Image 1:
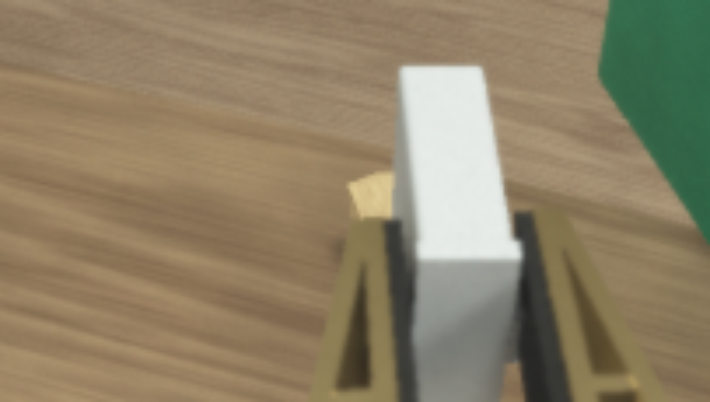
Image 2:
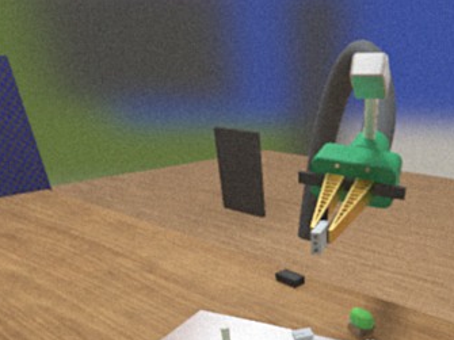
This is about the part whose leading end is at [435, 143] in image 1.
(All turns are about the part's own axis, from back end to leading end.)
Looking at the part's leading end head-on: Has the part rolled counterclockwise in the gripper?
Yes
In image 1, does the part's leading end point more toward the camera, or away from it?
Away
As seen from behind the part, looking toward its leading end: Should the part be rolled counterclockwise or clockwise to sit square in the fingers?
Counterclockwise
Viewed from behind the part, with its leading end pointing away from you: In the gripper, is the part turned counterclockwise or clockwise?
Clockwise
